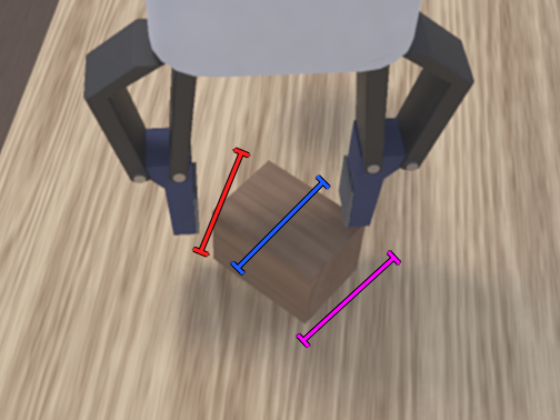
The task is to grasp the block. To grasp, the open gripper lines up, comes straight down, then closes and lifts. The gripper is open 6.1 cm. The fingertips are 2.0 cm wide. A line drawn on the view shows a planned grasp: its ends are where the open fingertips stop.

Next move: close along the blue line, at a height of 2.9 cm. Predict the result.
It's held firmly, and lifts cleanly.
